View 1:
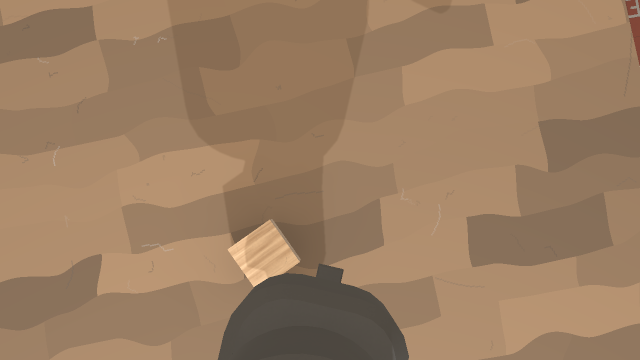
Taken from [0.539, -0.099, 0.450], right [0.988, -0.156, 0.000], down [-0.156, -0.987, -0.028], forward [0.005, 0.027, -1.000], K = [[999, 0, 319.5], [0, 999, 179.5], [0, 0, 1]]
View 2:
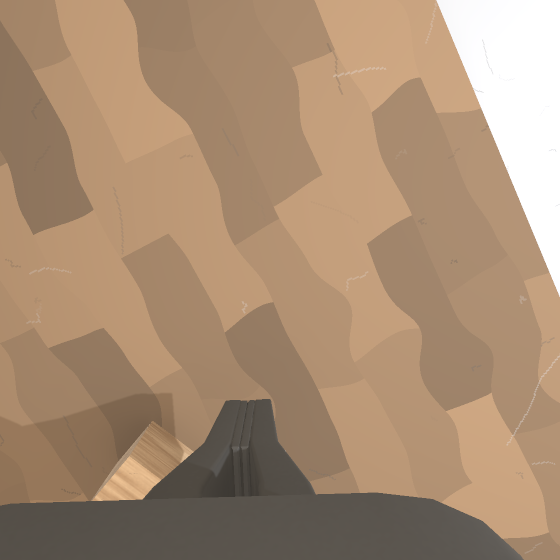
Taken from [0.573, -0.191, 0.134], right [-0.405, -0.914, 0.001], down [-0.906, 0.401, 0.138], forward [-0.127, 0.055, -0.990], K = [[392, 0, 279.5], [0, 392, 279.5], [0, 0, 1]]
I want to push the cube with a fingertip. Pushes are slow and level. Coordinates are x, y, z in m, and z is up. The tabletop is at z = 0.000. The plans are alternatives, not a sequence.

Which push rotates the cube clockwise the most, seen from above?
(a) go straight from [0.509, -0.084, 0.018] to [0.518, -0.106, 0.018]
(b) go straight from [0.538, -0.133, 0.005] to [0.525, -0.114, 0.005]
(a)
